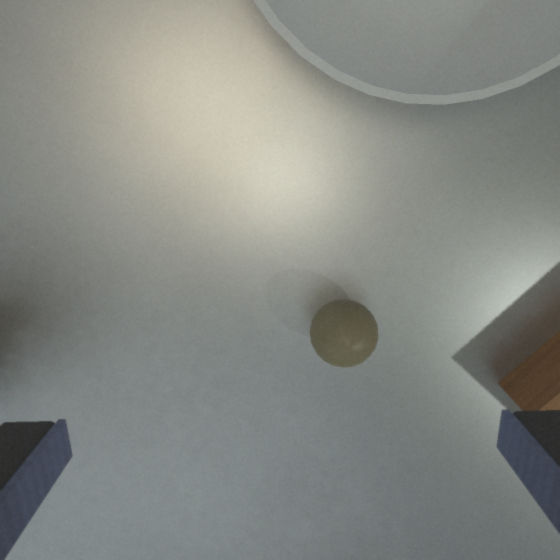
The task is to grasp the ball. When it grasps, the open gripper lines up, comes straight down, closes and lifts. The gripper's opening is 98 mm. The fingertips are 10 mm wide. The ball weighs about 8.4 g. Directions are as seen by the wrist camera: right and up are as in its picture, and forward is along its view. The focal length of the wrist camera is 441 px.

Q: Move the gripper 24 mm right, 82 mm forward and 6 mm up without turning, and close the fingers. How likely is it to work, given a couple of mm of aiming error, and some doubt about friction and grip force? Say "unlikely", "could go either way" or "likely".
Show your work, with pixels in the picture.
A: Open fingertips: (221, 352) and (457, 347)
Their height above the table: 27 mm
Way in: clear.
The fingers overlap it by 3 mm from their tips.
They meet a corner or a slope.
That's too steep for friction to hold.
Answer: unlikely

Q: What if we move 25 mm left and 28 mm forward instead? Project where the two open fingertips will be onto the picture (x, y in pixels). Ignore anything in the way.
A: (29, 403) and (365, 396)

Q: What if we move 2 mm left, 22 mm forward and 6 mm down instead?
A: (101, 431) and (453, 424)

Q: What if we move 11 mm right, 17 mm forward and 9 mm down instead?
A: (141, 447) and (507, 439)

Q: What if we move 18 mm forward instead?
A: (101, 413) and (465, 405)
